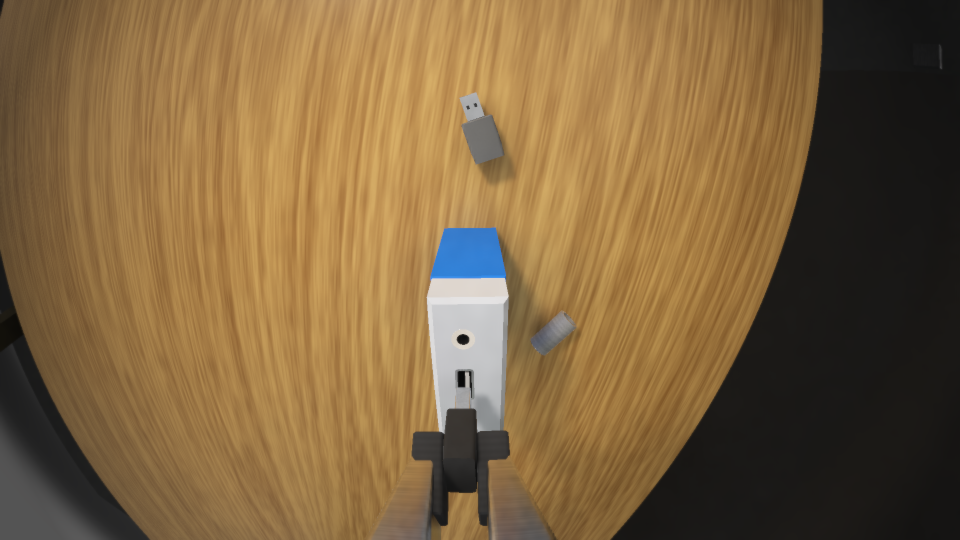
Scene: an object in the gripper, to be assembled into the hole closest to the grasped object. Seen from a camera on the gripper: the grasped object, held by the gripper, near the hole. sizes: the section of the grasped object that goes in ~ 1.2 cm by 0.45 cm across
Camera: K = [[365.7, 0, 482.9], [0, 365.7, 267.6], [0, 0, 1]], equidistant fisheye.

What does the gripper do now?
It's lined up and straight, so push it straight in.
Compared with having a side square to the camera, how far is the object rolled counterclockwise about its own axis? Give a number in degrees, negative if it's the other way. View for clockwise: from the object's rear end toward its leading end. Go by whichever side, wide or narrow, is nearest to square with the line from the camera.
+5
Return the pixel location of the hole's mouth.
(464, 385)
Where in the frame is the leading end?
(464, 401)
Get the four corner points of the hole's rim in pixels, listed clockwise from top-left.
(457, 371), (471, 371), (472, 398), (458, 398)
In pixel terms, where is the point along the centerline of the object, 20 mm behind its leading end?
(461, 446)
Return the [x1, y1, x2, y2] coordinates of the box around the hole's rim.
[457, 371, 472, 398]
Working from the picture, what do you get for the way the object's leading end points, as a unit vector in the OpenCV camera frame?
[-0.01, -0.36, 0.93]
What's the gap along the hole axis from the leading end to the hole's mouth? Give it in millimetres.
8.3 mm
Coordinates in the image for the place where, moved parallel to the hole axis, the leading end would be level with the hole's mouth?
(464, 385)
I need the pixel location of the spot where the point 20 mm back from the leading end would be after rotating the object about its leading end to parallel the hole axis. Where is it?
(463, 446)
